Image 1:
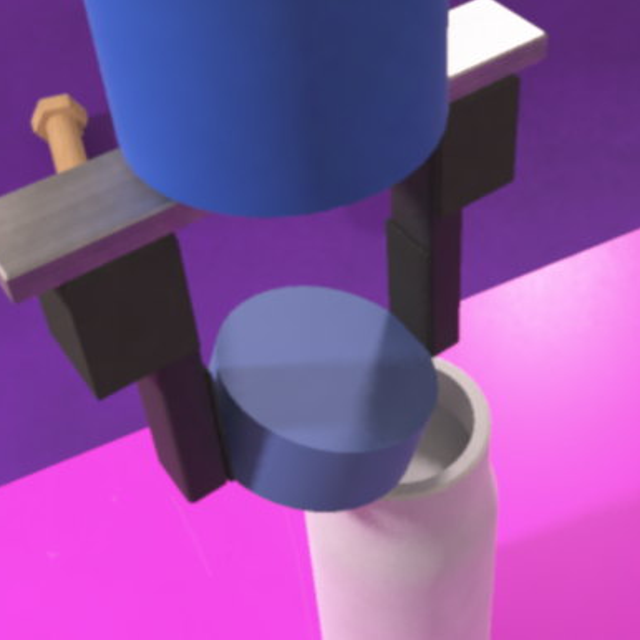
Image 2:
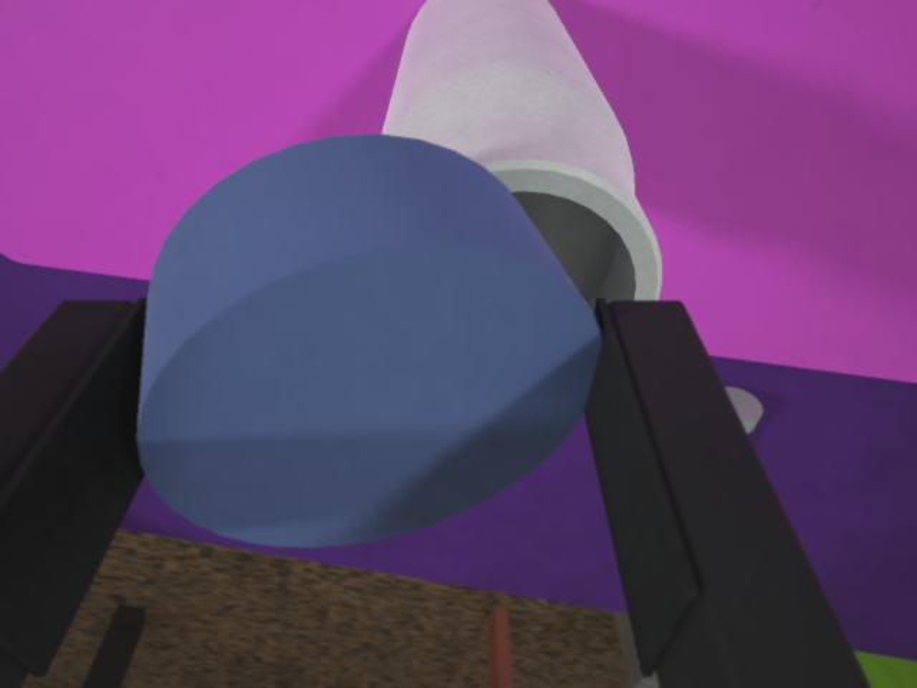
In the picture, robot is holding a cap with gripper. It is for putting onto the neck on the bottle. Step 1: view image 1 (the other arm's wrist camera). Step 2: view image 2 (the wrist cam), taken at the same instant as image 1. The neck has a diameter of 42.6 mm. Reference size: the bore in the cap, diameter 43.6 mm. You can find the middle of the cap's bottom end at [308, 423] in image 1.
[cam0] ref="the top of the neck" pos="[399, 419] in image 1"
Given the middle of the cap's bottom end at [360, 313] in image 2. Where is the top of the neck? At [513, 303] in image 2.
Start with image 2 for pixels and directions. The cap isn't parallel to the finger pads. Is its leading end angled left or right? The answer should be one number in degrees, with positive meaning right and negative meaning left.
-17.3
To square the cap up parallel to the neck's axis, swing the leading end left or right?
Right
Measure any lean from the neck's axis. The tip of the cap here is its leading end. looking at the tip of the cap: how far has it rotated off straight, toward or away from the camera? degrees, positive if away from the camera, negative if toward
-5.5°
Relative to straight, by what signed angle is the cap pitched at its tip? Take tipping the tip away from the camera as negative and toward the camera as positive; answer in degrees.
+5.5°
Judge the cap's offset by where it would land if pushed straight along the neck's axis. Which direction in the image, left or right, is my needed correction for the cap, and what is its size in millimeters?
Right, 21 mm
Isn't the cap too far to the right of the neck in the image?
No
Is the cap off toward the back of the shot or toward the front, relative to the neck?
Toward the front
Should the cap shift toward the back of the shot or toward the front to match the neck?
Toward the back
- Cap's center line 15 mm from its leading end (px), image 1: [325, 375]
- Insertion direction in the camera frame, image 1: [-0.01, 0.76, 0.65]
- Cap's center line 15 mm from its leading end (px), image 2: [386, 403]
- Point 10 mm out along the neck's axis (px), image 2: [519, 348]
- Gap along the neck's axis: 10 mm
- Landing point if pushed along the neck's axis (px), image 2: [369, 271]
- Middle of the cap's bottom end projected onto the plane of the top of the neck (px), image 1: [312, 449]
